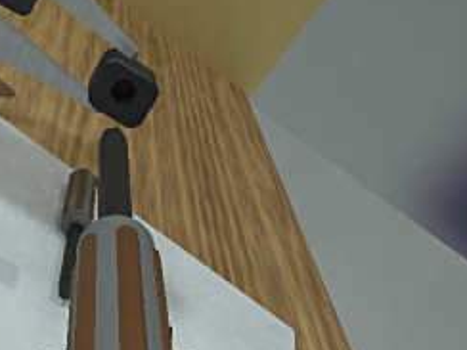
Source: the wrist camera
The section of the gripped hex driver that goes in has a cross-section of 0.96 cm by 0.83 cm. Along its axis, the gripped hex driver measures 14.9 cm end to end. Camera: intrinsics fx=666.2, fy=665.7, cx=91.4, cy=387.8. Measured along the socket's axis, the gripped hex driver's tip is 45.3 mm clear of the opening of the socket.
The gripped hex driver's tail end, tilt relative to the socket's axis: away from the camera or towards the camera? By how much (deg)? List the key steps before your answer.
If it were straight, the gripped hex driver would be seen about 20° from end-on
It's seen about 20° from end-on
Its tail end leans 20 - 20 = 0°
=> 0°

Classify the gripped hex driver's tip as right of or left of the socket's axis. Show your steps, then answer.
Tip at [113, 139], socket at [123, 91]
Gap along the axis ≈ 45.3 mm
Pushed straight in, it lands at [111, 97]
Its miss has a component of 11.9 px left
Scale that way ≈ 2.58 px/mm
Offset = 11.9 / 2.58 = 4.6 mm
=> Left

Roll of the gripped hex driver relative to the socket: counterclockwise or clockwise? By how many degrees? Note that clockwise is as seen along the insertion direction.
Counterclockwise, 8°

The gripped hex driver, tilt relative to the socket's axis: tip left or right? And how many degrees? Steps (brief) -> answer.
Tip at [113, 139]
50 mm back along its center line: [114, 204]
If it were straight, that would be at [114, 204]
The difference has a component of 0.0 px right
At about 3.56 px/mm, that's 0.0 / 3.56 = 0.0 mm
Its tail end leans asin(0.0 / 50) = 0° that way
=> 0°

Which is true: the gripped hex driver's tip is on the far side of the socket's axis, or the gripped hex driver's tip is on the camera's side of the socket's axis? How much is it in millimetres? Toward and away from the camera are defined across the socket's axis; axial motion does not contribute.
Far side, 1.8 mm

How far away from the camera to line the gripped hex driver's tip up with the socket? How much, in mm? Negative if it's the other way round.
-1.8

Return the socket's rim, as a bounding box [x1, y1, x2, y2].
[110, 79, 136, 104]

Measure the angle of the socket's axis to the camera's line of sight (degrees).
16°
